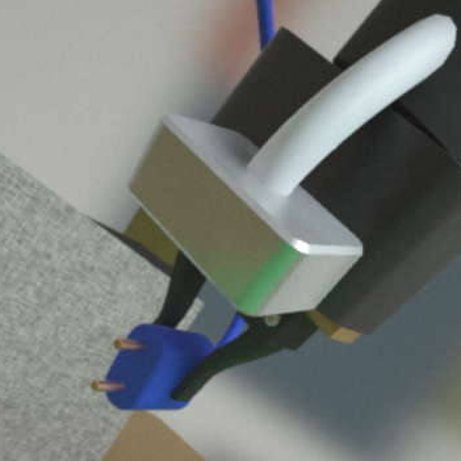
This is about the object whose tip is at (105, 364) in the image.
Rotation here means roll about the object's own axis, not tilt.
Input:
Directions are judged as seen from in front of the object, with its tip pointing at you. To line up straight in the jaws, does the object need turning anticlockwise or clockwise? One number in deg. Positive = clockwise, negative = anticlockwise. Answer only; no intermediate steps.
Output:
12
